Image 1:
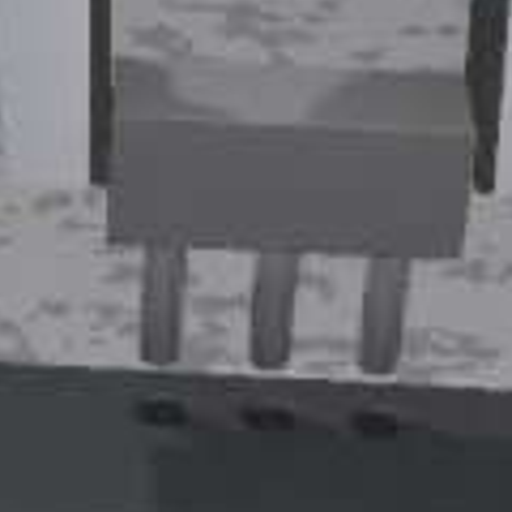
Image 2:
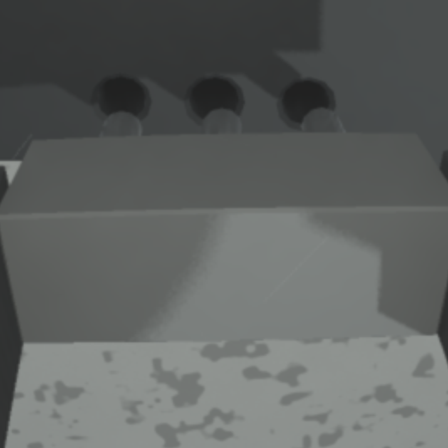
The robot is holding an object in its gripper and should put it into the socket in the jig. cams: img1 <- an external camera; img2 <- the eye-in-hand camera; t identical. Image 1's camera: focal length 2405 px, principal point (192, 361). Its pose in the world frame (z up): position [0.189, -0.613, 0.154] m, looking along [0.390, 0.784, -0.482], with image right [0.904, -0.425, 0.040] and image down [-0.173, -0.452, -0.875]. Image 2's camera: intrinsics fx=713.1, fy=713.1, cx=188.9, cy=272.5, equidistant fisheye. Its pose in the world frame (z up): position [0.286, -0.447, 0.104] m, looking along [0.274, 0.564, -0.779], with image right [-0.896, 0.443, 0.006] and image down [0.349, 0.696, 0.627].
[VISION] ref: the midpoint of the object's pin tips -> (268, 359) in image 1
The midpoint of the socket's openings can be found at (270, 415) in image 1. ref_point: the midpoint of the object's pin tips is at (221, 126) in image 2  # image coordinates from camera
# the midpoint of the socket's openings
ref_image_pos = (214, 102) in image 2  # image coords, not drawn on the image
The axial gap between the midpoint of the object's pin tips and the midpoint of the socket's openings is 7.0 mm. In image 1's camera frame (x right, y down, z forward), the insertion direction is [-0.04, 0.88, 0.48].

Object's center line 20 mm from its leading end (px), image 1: (283, 199)
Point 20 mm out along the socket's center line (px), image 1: (281, 252)
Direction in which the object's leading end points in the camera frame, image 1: [-0.06, 0.83, 0.55]
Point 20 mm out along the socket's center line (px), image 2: (221, 183)
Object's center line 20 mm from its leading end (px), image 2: (226, 206)
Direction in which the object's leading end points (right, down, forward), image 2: [0.02, -0.56, 0.83]
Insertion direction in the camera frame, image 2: [-0.01, -0.63, 0.78]
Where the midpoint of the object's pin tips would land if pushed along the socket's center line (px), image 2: (219, 102)
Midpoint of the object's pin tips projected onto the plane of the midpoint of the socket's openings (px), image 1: (264, 414)
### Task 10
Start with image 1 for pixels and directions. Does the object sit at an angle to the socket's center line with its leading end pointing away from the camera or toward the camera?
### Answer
Away
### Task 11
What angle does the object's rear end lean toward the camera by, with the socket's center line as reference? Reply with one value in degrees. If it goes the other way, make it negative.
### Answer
5
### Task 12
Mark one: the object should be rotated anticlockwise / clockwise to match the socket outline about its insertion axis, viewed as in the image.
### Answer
clockwise
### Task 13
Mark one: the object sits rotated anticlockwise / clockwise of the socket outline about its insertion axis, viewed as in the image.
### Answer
anticlockwise
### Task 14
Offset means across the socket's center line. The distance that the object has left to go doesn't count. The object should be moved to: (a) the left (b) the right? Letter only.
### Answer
b
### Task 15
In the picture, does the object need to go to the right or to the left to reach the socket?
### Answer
It needs to go to the right.
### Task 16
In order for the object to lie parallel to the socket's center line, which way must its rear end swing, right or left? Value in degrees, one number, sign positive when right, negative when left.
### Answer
-1
